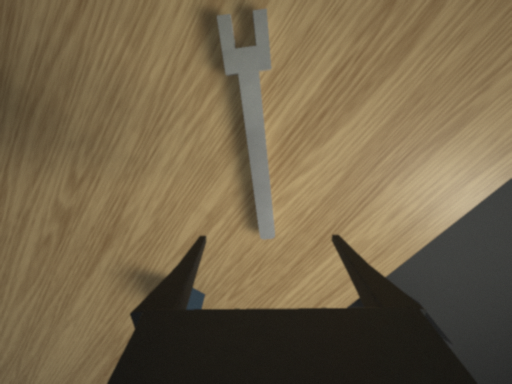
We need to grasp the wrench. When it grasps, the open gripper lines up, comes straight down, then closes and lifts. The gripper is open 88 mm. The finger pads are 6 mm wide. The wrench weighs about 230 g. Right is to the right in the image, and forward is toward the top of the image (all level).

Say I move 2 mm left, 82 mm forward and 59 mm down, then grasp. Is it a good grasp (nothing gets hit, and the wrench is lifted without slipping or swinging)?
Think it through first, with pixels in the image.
Open fingertips: (209, 108) and (319, 108)
Their height above the table: 4 mm
Way in: clear.
The fingers overlap it by 5 mm from their tips.
Width at the pads: 15 mm
Once gripped, the pads press on it head-on.
Weight: about 230 g
Center of mass: (256, 137), 23 mm horizontally from the middle of where it's gripped
The pads can hold that.
Answer: Yes

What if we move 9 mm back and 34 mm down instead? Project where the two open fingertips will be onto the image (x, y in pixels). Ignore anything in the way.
(215, 223) and (317, 222)

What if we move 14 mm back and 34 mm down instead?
(215, 228) and (316, 227)

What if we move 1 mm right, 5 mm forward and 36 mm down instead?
(215, 207) and (319, 206)

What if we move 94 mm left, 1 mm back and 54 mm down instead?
(117, 205) and (212, 205)
